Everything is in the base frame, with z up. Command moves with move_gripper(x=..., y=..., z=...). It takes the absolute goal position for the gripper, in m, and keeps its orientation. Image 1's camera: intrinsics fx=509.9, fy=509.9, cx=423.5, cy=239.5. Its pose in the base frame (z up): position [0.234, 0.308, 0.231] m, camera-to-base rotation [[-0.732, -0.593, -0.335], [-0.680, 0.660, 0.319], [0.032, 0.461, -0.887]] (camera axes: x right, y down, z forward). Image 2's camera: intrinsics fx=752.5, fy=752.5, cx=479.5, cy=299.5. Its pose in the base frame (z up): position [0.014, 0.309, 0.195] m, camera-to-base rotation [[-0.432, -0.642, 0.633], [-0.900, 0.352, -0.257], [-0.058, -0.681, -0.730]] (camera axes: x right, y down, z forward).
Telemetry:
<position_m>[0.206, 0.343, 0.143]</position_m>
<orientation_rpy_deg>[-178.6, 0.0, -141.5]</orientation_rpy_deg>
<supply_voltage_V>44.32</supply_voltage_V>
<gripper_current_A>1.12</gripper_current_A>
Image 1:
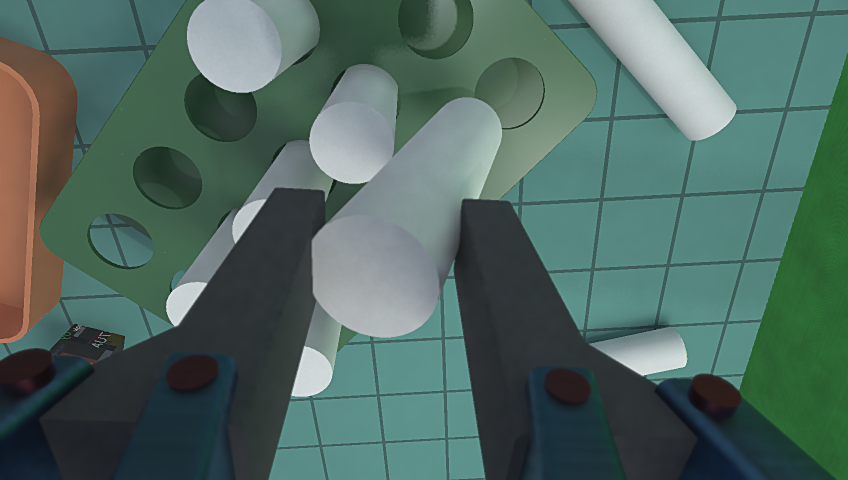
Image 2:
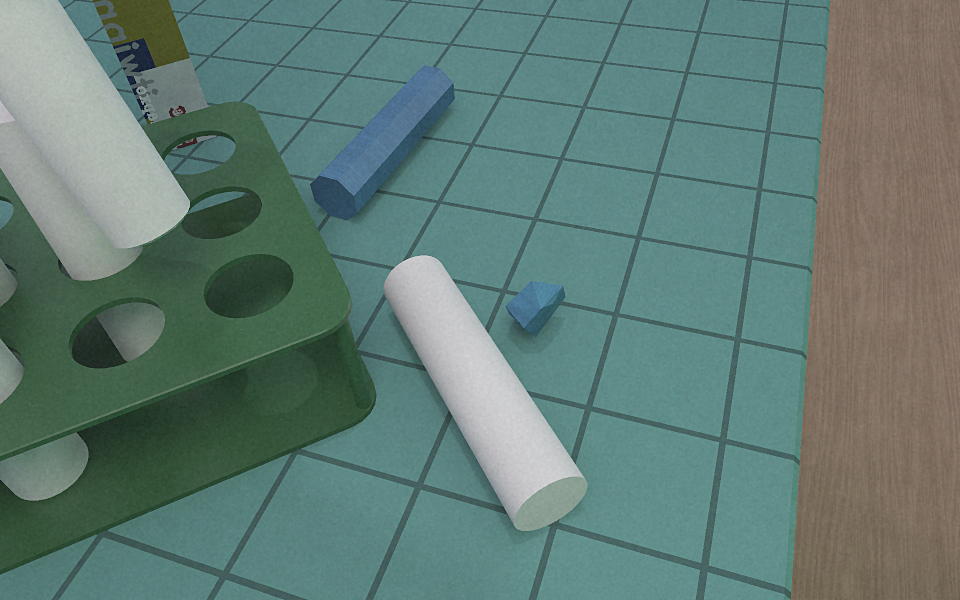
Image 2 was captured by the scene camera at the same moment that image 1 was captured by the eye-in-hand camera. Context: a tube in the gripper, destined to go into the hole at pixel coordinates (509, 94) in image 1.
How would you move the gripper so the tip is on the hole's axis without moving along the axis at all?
move_gripper(x=0.198, y=0.326, z=0.143)

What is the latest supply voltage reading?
44.32 V
